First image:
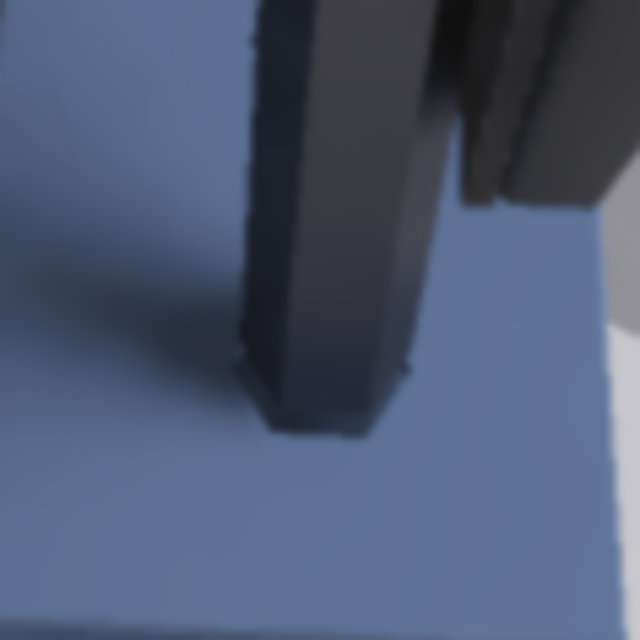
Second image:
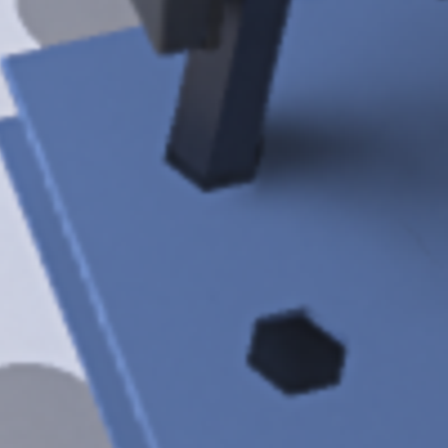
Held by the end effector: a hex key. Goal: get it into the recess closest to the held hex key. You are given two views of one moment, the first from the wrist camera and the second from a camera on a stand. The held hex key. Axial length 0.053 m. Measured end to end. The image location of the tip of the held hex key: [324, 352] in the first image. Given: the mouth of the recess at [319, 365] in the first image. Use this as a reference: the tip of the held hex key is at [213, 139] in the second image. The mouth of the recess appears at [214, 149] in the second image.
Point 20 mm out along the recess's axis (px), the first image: [346, 165]
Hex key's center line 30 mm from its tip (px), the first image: [365, 18]
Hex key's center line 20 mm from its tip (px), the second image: [239, 24]
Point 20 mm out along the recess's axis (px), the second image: [238, 35]
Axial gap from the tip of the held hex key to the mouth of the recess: 1.7 mm
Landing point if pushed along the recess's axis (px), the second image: [211, 149]
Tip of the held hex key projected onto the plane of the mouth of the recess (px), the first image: [322, 367]
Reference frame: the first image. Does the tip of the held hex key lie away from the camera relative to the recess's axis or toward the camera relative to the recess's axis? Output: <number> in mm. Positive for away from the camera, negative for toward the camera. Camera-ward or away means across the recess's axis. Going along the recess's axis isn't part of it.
-0.1
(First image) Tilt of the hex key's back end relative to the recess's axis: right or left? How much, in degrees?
Left, 0.4 degrees
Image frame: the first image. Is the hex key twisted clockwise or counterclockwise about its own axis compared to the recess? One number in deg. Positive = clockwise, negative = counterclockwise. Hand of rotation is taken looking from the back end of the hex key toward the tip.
0.0
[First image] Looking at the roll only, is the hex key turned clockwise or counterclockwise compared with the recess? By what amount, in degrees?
0.0 degrees
